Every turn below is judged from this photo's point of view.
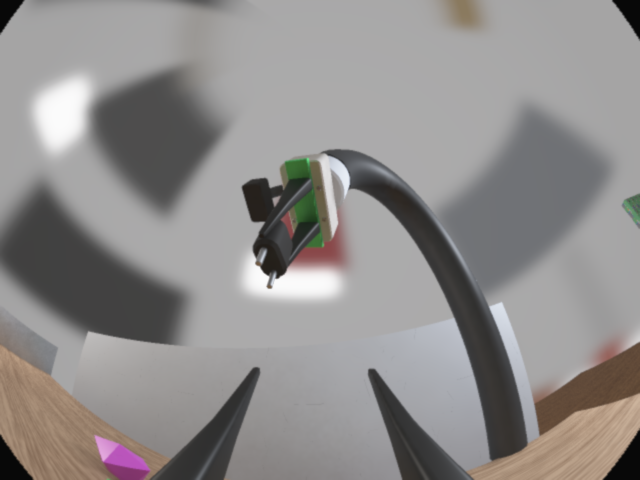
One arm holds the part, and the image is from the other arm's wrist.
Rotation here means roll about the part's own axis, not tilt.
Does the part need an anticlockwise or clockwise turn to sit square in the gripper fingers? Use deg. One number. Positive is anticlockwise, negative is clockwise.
-5
